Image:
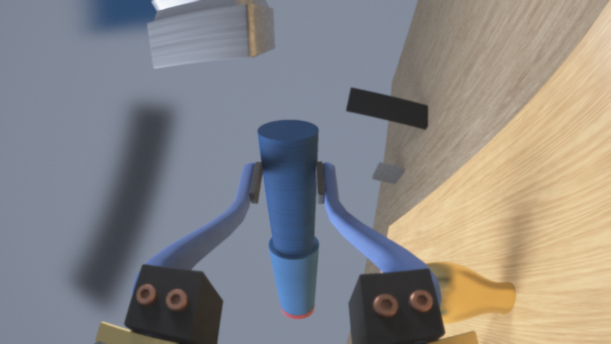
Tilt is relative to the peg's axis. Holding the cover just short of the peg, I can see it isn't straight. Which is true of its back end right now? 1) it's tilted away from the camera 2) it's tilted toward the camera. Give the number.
1
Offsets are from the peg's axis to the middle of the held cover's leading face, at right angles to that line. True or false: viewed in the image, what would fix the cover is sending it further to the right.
True
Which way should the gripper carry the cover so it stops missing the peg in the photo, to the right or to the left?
It should carry it to the right.
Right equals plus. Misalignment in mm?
-20.2 mm
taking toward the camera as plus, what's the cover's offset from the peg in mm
-5.2 mm
